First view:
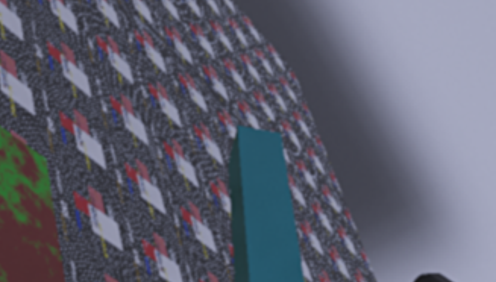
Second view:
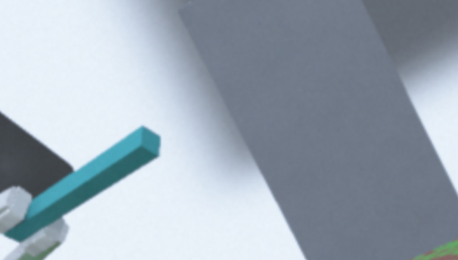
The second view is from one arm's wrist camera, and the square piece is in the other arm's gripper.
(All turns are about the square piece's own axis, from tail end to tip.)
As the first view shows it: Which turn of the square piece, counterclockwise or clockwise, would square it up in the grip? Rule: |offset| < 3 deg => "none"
counterclockwise
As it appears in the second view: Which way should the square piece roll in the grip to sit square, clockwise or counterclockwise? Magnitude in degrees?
12 deg clockwise
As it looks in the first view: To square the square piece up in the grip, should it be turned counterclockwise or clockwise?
counterclockwise
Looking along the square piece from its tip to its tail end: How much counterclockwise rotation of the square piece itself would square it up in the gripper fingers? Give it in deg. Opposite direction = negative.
-12
